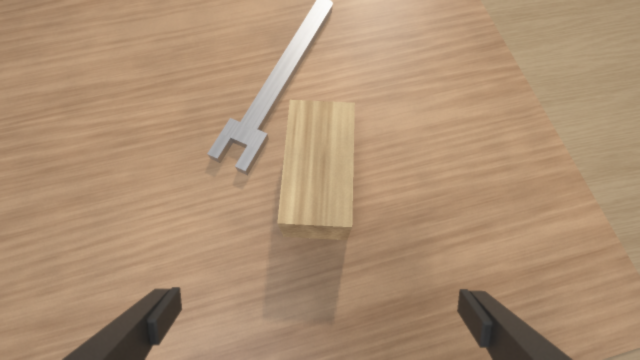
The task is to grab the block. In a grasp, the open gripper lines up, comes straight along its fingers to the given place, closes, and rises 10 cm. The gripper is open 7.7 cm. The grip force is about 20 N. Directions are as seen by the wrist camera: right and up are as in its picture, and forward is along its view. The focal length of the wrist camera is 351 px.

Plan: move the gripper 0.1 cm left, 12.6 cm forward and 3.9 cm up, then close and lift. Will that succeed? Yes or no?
Yes

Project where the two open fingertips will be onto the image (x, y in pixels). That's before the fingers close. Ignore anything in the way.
[258, 170] and [378, 171]

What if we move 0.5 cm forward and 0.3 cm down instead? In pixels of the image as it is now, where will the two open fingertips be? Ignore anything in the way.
[188, 302] and [451, 304]

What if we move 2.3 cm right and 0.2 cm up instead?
[264, 290] and [540, 291]

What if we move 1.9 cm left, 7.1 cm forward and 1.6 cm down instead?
[201, 280] and [360, 281]

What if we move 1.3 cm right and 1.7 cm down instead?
[229, 357] and [505, 358]

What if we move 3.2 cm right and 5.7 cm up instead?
[295, 95] and [571, 96]

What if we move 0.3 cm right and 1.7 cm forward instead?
[211, 280] and [445, 281]
